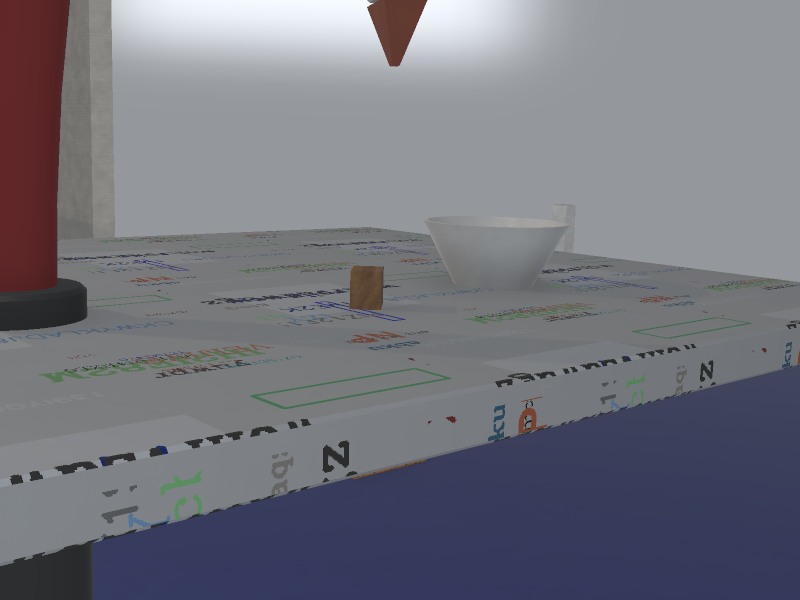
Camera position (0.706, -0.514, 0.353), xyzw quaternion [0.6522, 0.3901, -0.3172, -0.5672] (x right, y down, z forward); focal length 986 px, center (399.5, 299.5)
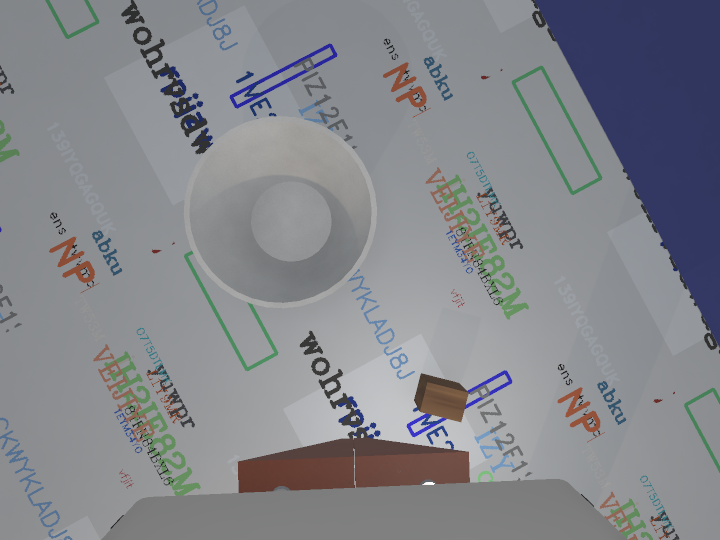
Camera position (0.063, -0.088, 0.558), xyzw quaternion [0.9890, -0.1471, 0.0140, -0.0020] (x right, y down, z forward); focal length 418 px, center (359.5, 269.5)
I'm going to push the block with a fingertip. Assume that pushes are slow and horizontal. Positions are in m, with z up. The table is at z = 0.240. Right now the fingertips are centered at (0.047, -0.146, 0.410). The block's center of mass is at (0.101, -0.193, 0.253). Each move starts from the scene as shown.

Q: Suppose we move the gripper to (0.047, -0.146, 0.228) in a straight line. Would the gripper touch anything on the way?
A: Yes

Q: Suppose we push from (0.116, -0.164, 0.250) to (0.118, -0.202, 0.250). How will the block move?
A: It slides, and turns clockwise by about 30° (seen from above).

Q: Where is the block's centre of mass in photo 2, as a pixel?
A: (440, 396)

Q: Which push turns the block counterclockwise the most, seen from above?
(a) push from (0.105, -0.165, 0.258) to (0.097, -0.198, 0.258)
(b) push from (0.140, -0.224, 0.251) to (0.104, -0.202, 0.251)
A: (a)

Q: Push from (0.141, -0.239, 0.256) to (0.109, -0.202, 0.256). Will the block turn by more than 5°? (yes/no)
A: no
